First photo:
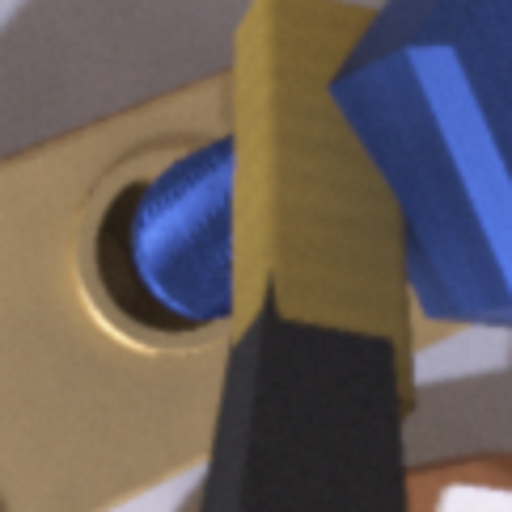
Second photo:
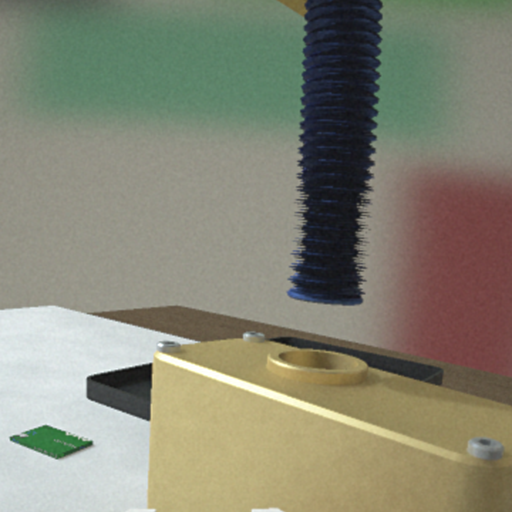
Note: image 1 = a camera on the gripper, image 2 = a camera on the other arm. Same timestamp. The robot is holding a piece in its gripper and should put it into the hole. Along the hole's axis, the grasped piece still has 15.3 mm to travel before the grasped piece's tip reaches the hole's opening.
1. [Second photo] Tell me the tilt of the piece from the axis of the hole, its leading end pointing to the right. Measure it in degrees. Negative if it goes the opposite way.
0
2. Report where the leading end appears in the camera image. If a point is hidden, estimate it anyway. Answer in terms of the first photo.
(211, 236)
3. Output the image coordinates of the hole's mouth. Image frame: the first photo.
(175, 249)
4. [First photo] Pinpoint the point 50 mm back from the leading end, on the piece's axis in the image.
(371, 182)
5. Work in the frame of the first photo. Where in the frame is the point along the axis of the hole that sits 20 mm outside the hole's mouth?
(223, 232)
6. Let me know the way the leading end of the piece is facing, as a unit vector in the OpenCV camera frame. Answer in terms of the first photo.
[-0.38, 0.27, 0.88]
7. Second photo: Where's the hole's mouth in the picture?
(318, 359)
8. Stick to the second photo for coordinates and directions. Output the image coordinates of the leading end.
(325, 299)
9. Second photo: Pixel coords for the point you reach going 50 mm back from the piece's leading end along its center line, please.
(339, 100)
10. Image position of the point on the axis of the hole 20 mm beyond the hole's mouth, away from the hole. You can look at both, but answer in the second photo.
(326, 280)
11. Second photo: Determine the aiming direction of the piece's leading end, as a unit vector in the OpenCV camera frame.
[-0.06, 0.97, 0.22]
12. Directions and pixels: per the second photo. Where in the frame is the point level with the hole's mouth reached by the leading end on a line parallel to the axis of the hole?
(318, 359)
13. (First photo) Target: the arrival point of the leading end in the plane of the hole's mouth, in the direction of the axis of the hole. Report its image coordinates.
(175, 248)
